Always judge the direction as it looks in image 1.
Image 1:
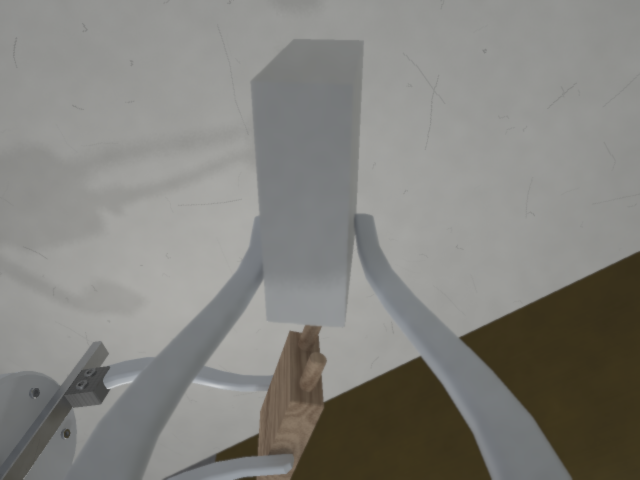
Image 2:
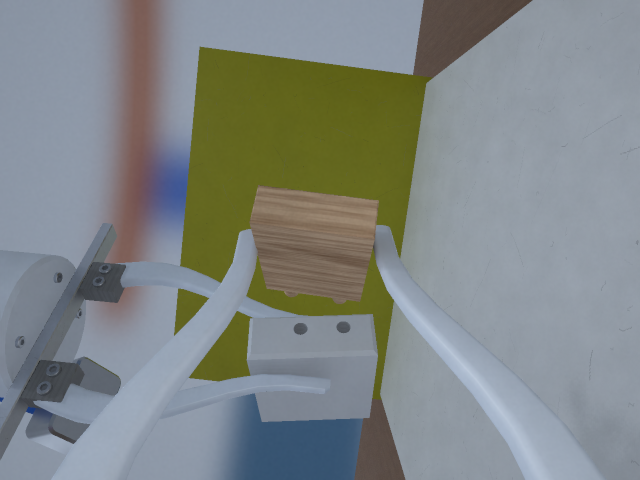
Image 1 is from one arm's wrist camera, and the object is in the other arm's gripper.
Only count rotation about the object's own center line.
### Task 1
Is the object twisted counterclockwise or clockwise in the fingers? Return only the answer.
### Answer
counterclockwise
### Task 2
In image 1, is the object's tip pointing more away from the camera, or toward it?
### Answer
toward
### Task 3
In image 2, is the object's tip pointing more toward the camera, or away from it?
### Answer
away
